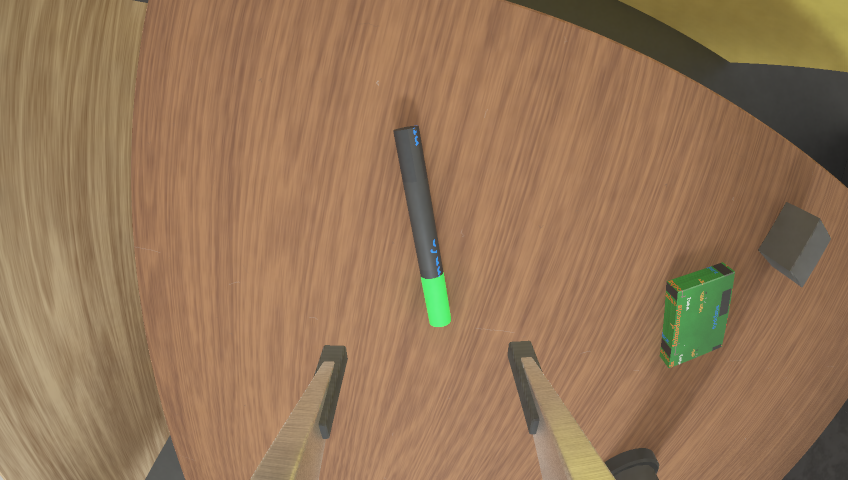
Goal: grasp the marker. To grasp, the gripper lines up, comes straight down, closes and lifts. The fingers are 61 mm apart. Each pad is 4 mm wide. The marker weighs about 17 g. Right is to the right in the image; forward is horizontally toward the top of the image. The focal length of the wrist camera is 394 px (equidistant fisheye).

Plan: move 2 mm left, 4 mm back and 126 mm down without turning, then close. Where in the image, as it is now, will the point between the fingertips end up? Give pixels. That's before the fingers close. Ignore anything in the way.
[422, 237]

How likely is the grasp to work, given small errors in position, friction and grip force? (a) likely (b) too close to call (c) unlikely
b

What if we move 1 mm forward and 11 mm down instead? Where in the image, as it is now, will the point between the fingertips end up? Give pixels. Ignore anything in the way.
[427, 333]

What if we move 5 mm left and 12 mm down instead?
[415, 333]

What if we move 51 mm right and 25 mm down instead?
[541, 313]

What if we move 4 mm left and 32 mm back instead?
[418, 410]
